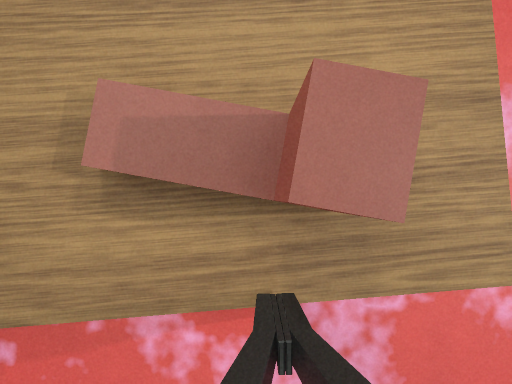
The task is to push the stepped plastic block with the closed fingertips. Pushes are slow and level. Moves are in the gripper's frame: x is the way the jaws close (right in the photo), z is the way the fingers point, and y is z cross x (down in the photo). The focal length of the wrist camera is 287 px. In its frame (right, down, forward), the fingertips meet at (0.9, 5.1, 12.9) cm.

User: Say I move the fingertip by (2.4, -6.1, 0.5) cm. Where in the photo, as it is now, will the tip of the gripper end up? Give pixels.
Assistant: (325, 168)

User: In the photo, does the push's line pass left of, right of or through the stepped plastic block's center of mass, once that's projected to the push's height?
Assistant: Right of it

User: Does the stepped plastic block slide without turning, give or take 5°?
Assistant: No
